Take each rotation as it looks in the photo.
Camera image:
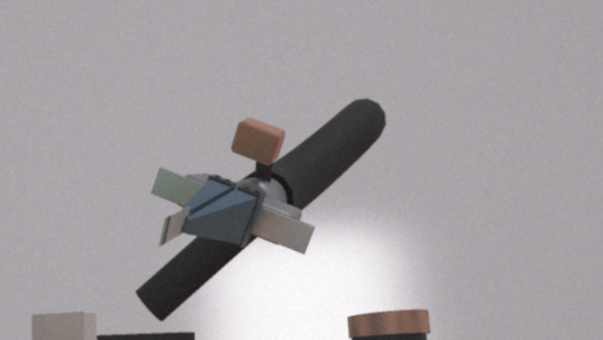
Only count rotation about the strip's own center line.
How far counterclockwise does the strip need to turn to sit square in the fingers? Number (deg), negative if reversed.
-6
